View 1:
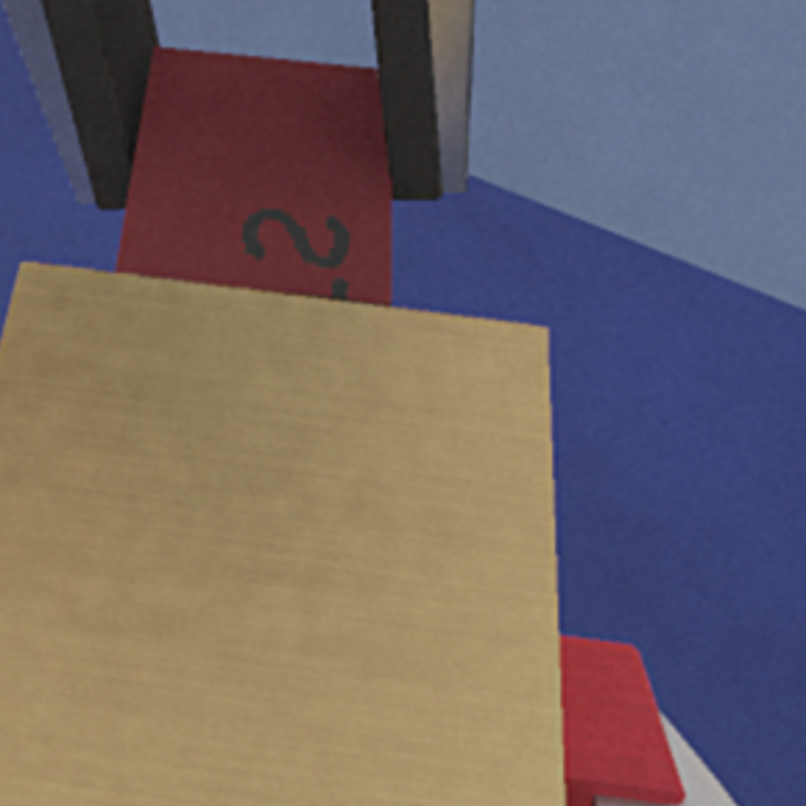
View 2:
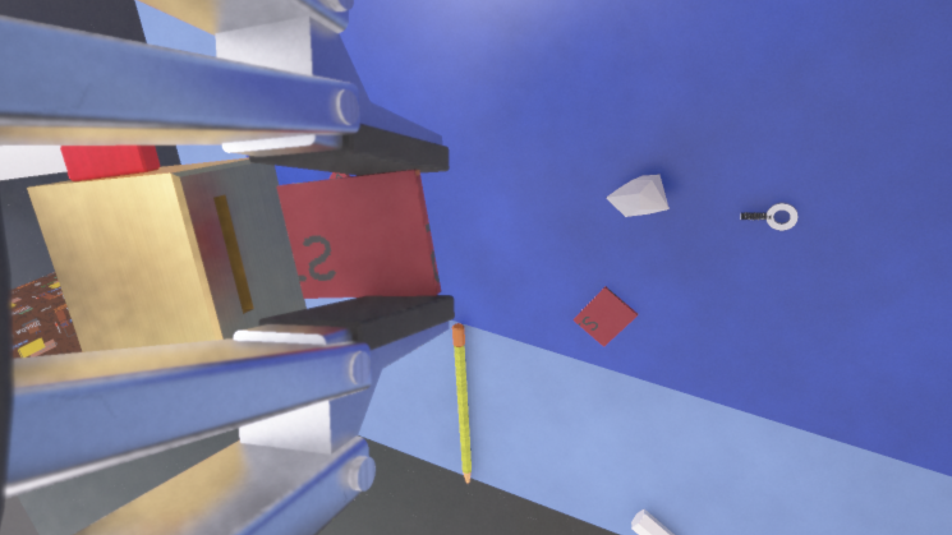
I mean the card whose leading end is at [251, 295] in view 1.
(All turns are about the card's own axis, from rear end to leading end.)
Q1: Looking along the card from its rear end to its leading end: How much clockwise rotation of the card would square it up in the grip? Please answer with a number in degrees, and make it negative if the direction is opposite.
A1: 13
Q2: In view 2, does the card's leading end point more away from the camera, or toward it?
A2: away
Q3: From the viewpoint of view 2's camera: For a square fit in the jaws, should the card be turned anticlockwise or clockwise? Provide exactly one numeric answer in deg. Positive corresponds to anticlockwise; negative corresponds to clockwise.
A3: -13
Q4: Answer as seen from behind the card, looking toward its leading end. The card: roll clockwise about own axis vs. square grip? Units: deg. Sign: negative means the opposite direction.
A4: -13
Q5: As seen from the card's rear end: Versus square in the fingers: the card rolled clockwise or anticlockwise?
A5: anticlockwise
